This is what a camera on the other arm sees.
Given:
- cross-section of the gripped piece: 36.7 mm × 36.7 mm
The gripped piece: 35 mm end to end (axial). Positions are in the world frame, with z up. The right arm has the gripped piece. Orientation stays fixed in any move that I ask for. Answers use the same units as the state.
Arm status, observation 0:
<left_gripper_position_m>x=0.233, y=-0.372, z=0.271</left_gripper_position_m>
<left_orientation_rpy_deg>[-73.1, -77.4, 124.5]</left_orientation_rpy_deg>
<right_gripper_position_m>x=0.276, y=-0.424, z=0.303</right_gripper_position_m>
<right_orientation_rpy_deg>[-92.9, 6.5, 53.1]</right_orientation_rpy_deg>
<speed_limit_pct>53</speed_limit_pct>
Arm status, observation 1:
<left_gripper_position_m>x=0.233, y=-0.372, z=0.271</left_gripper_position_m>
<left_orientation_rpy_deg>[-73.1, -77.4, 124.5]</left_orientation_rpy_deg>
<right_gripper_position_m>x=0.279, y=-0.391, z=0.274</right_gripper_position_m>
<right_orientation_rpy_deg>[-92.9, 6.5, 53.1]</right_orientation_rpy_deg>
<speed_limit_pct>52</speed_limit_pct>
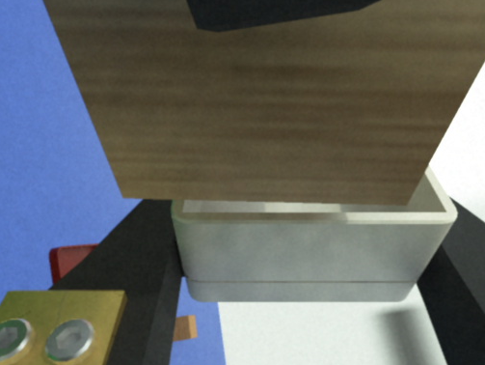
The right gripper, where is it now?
x=0.279, y=-0.391, z=0.274
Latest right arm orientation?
[-92.9, 6.5, 53.1]
